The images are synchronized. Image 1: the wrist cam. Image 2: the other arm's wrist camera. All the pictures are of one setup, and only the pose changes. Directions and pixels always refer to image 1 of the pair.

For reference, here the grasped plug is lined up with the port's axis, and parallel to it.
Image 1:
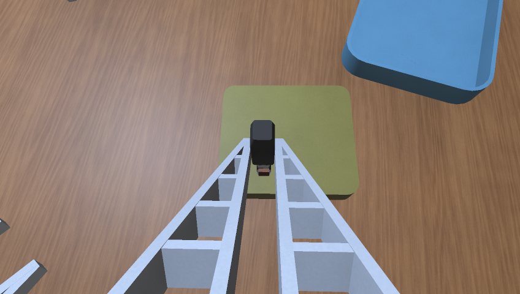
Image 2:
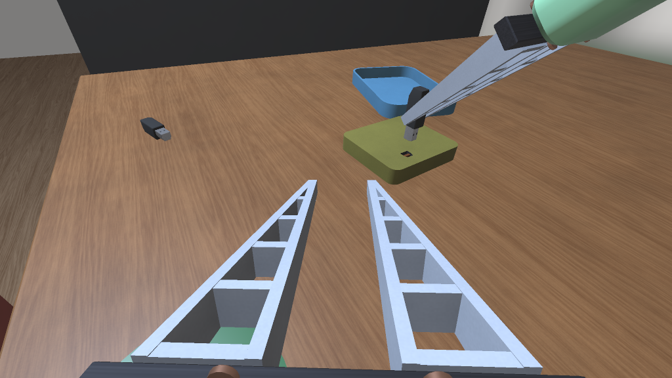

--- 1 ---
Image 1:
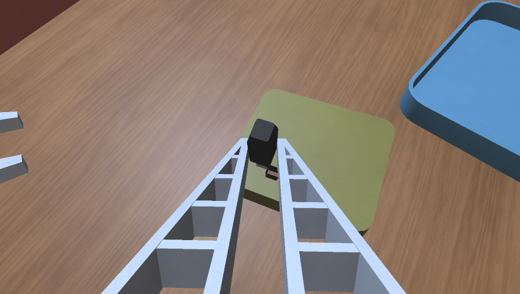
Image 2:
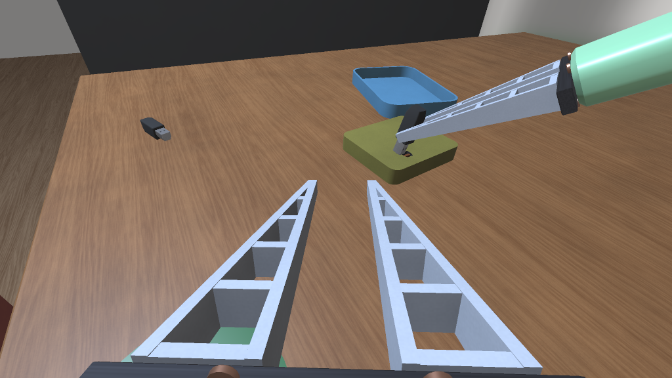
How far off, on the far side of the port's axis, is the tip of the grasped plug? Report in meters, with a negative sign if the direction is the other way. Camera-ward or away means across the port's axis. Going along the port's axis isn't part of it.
+0.006
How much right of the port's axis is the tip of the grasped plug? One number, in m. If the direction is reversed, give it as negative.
-0.005
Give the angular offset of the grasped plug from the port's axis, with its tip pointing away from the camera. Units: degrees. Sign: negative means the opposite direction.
+11
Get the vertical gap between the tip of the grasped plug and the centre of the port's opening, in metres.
0.003

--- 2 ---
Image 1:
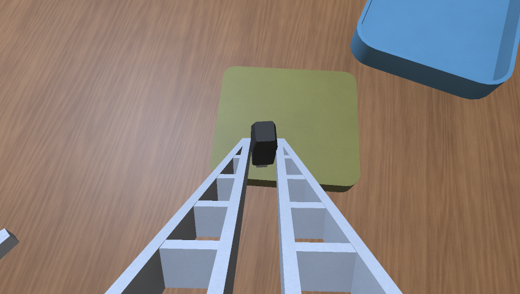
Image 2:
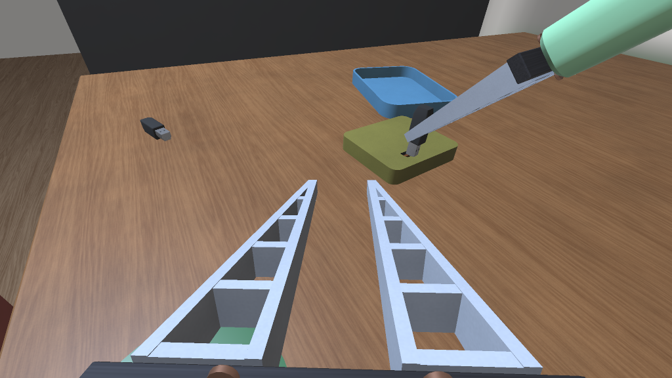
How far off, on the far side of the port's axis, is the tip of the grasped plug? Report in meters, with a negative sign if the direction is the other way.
-0.004
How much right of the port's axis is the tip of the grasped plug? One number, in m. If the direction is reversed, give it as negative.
+0.001
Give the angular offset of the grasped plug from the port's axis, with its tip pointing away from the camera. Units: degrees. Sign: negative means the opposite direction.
+2
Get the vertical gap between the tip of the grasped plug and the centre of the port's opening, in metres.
0.002

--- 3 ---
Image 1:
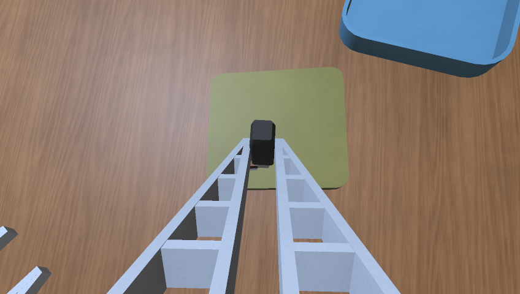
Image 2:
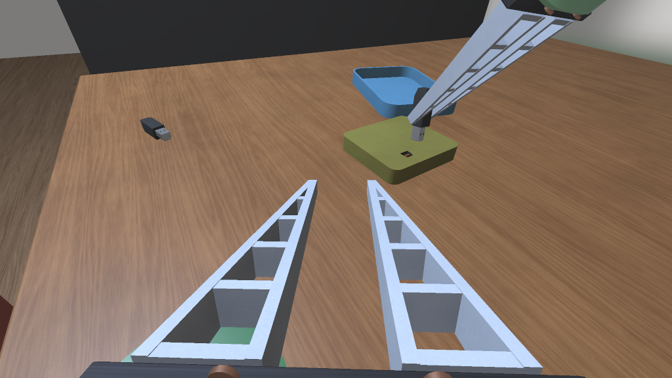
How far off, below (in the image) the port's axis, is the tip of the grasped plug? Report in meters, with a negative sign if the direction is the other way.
+0.001
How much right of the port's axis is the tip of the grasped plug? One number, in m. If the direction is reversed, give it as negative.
+0.008
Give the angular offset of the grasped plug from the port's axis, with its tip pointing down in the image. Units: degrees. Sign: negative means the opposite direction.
+10
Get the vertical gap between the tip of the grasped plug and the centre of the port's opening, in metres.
0.011

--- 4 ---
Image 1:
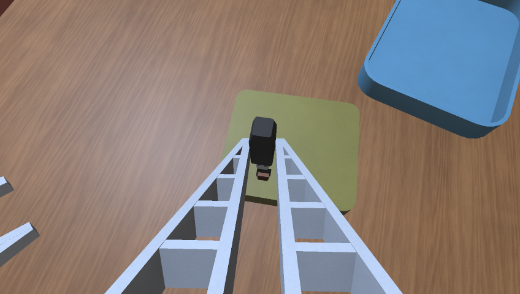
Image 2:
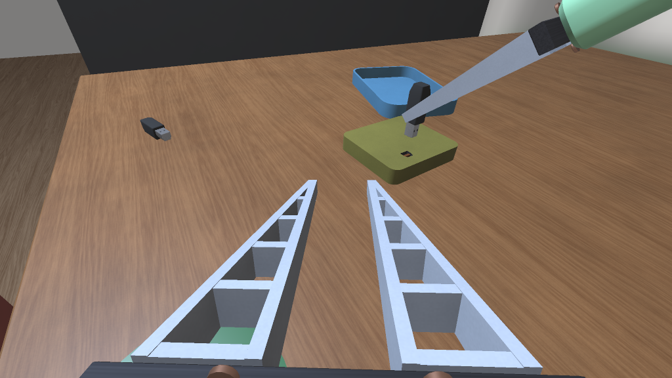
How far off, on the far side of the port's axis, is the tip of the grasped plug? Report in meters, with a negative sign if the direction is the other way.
0.000
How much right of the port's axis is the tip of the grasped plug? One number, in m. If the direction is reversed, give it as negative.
0.000
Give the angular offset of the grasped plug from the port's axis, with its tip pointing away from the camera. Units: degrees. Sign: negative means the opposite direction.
0
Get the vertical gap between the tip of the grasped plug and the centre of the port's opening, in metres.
0.018

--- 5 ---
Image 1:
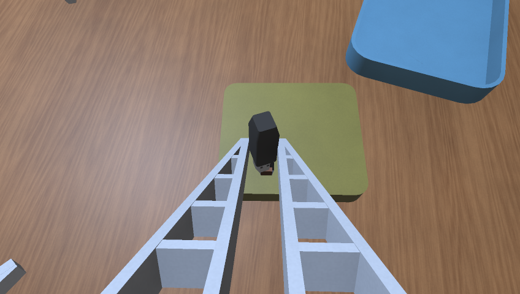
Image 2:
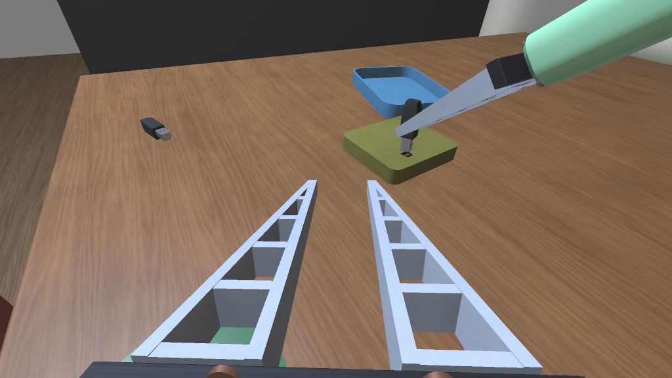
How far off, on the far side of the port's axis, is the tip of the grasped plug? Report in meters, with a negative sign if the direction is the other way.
0.000
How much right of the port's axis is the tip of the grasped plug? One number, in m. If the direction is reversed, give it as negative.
-0.002
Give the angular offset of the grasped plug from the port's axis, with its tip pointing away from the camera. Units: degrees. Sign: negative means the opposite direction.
-5
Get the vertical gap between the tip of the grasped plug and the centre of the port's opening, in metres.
0.005
